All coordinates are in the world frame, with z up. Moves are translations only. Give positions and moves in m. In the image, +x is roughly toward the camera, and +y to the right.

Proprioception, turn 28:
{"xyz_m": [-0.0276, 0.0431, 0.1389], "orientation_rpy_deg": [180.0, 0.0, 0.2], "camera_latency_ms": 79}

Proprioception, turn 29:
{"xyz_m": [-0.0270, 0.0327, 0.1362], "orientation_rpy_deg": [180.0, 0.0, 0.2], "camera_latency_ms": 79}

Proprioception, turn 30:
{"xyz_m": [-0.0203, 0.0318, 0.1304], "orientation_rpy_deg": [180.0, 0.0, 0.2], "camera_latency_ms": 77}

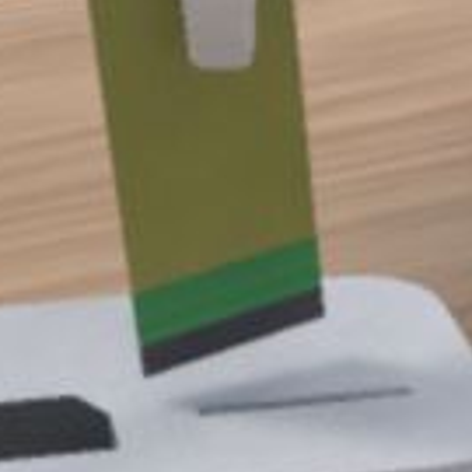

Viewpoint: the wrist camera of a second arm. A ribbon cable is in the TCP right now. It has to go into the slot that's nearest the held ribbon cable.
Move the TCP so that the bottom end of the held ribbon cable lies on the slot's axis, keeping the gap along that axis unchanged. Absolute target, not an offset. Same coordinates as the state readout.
[-0.0156, 0.0394, 0.1304]
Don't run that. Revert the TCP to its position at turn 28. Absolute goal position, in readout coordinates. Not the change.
[-0.0276, 0.0431, 0.1389]
